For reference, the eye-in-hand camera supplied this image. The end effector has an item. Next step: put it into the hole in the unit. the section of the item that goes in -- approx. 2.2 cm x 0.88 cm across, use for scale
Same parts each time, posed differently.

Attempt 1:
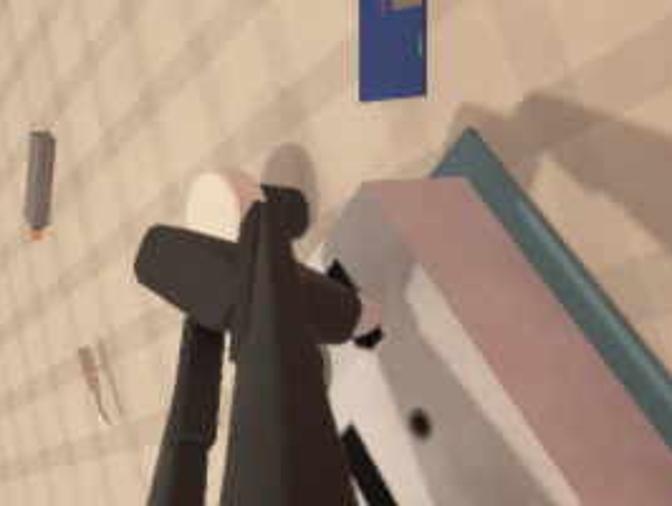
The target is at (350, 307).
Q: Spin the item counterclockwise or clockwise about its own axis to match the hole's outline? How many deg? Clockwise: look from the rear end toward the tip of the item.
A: 29 degrees clockwise
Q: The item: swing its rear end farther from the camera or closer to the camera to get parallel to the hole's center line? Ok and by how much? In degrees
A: 17 degrees farther
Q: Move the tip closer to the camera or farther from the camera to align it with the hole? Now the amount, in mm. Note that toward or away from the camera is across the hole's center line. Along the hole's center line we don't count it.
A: 2 mm farther
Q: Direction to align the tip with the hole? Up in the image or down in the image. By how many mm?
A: 1 mm down
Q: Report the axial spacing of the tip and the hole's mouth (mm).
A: 4

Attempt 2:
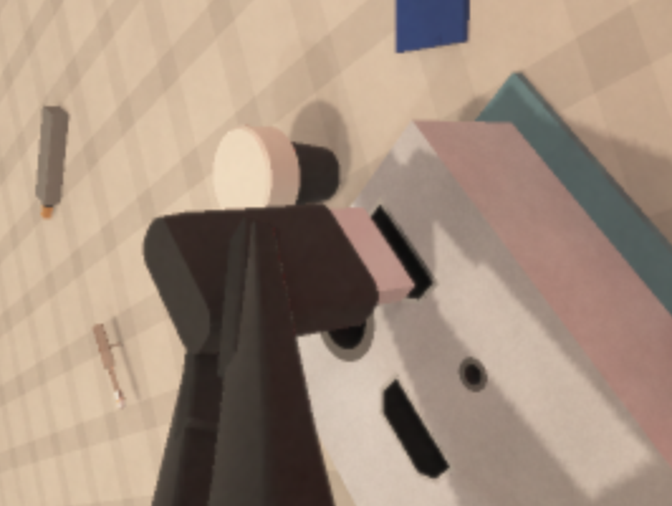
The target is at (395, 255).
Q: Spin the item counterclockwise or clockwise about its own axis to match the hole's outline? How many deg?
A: 0 degrees
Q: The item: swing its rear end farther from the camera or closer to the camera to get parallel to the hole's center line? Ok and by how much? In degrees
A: 0 degrees
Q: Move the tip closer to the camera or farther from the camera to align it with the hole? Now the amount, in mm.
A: 0 mm
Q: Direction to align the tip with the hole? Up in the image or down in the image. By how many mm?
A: 0 mm
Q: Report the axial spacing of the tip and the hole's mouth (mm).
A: 5

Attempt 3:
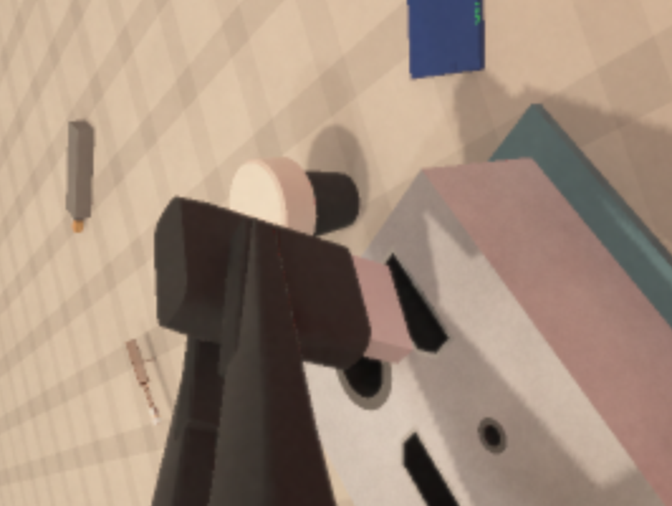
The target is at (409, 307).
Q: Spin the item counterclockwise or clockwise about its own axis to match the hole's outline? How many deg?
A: 0 degrees
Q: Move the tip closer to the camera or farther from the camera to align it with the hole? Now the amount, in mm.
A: 2 mm closer
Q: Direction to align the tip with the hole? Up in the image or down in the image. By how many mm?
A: 1 mm up
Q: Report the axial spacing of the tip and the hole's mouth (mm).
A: 5

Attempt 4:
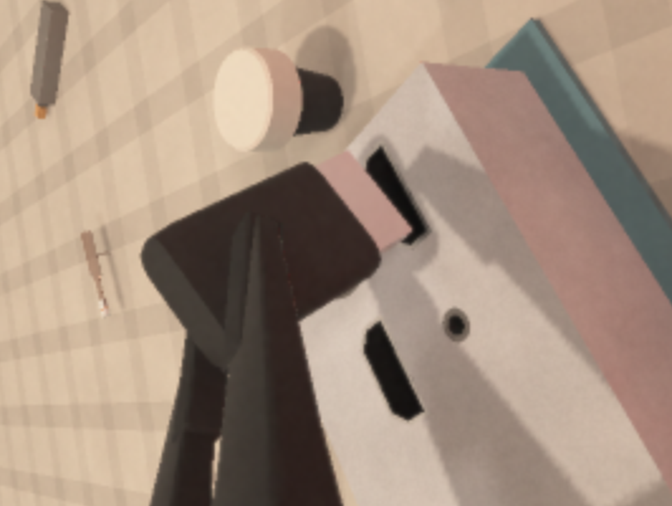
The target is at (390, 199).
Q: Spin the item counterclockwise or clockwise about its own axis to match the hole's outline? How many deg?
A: 0 degrees
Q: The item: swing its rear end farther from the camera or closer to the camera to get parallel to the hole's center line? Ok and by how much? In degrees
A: 1 degree farther
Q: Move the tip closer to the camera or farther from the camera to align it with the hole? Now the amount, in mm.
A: 0 mm
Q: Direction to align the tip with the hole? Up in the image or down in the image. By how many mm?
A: 0 mm
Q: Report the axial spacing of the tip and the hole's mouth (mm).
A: 6

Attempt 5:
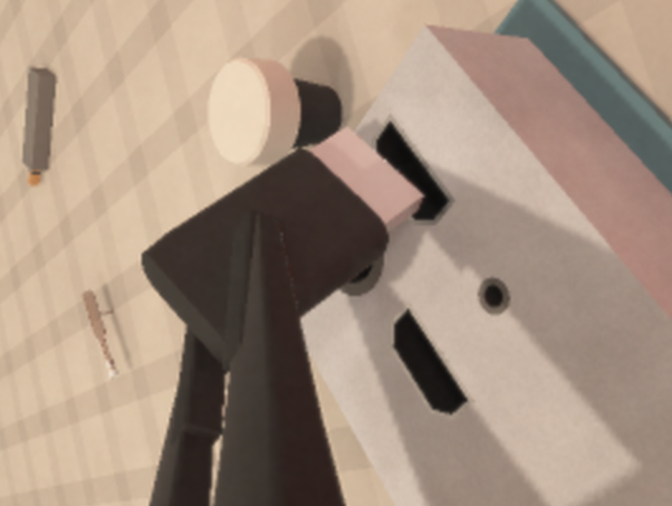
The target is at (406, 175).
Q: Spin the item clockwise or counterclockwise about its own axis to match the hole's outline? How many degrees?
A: 1 degree clockwise
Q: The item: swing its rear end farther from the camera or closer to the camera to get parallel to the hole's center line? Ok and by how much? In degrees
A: 8 degrees closer
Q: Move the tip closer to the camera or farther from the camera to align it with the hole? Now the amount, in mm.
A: 4 mm closer
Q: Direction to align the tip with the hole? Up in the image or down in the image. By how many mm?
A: 1 mm down
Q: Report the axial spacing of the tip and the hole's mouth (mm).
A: 4

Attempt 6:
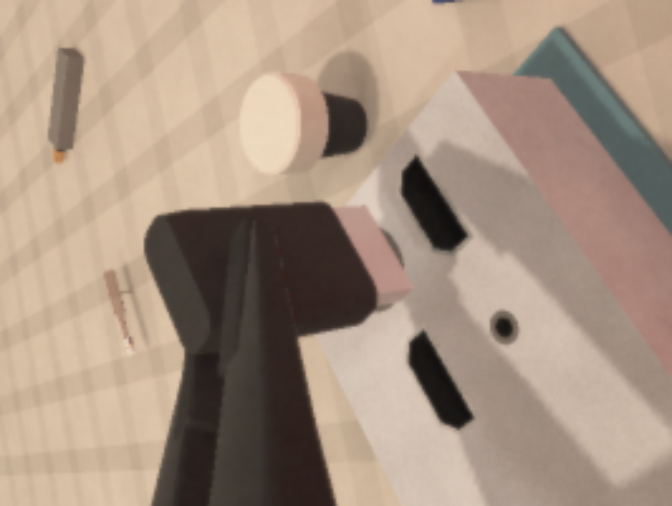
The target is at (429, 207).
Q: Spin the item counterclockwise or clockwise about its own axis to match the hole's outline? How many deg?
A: 0 degrees
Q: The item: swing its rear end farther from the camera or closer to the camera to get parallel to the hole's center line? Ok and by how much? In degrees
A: 0 degrees
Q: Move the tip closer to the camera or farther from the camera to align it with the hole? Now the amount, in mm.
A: 5 mm closer
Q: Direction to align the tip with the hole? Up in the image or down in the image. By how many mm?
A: 10 mm up
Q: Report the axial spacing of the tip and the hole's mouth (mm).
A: 12
